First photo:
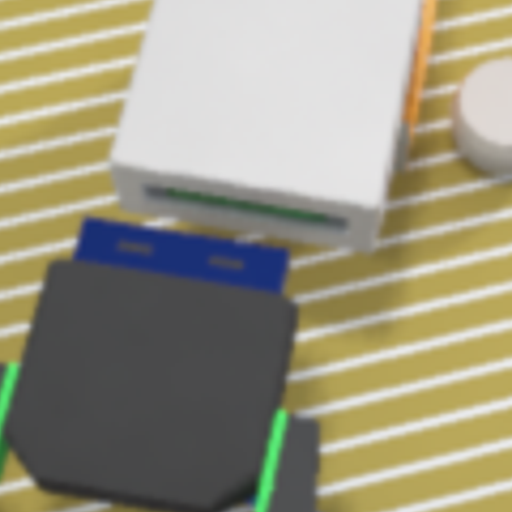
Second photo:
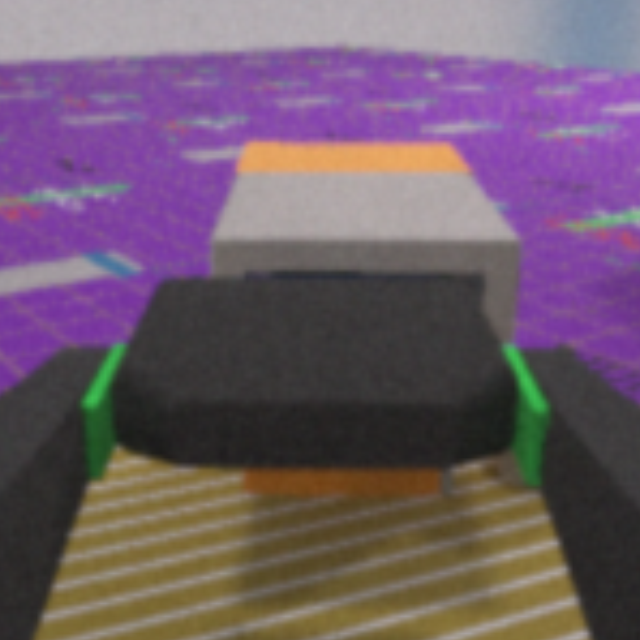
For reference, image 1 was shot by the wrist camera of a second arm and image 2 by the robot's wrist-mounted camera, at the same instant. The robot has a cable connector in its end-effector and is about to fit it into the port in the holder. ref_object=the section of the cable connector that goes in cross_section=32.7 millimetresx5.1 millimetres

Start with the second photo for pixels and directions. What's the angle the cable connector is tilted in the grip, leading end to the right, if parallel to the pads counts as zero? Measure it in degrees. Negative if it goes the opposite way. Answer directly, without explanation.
0
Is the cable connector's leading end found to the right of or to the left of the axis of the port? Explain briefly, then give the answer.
Leading end at (312, 294), port at (364, 291)
Gap along the axis ≈ 8.1 mm
Pushed straight in, it lands at (313, 277)
Its miss has a component of 50.0 px to the left
Scale that way ≈ 7.18 px/mm
Offset = 50.0 / 7.18 = 7.0 mm
So: left
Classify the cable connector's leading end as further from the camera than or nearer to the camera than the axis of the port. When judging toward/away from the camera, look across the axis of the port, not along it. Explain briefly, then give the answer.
The second photo: leading end at (312, 294), port at (364, 291)
The first photo: leading end at (188, 239), port at (244, 209)
Let g be the gap along the axis, d the offset away from the second photo's camera, and s the offset to the right in the second photo
s ≈ -7.0 mm
In the second photo it looks -0.7 mm out along the axis: 0.3 g + 0.95 d + 0.08 s = -0.7
In the first photo it looks 6.6 mm out along the axis: 0.88 g + 0.47 d - 0.12 s = 6.6
Solving: g = 8.0 mm, d = -2.7 mm
So: nearer
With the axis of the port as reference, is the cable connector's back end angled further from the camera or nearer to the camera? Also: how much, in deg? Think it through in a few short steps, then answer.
Leading end at (312, 294)
30 mm back along its center line: (313, 379)
If it were straight, that would be at (311, 381)
The difference has a component of 1.7 px nearer to the camera
At about 8.95 px/mm, that's 1.7 / 8.95 = 0.2 mm
Its back end leans asin(0.2 / 30) = 0° that way
So: 0°
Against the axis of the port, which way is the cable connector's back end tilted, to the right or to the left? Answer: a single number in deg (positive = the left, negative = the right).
0
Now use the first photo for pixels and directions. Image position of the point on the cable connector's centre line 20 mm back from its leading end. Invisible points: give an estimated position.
(159, 353)
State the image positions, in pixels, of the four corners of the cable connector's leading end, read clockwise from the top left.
(84, 214), (290, 248), (290, 264), (89, 231)
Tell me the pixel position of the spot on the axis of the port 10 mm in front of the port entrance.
(231, 264)
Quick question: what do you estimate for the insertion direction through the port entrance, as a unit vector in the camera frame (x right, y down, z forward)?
[0.18, -0.91, 0.36]
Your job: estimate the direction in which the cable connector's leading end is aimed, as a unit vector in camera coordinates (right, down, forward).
[0.17, -0.91, 0.37]
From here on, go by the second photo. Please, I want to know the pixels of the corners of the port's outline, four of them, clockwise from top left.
(244, 271), (485, 272), (482, 312), (245, 311)
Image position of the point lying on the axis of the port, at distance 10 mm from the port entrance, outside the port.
(367, 314)
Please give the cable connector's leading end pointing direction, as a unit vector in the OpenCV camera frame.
[0.02, -0.34, 0.94]
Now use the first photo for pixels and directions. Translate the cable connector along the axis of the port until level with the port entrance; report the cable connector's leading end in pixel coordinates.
(199, 195)
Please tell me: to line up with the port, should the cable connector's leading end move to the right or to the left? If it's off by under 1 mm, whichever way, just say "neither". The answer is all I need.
right
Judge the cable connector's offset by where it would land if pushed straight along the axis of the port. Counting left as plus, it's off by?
7.4 mm
